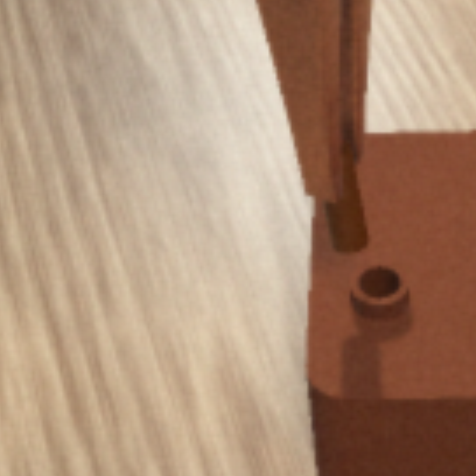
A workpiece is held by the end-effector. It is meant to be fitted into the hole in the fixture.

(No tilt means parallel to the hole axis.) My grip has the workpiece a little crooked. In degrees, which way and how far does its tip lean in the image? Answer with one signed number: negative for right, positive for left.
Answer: -6°

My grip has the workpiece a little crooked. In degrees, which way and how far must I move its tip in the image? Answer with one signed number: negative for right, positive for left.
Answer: 6°

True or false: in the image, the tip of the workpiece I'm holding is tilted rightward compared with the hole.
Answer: True

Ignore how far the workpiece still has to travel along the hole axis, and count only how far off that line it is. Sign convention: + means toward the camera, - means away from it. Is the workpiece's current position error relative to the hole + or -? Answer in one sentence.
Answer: The error is -.

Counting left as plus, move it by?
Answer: -4.7 mm

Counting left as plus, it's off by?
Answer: 4.7 mm

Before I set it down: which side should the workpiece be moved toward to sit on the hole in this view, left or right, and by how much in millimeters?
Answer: Right, 4.7 millimeters

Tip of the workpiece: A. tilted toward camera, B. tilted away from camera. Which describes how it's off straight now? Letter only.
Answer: A
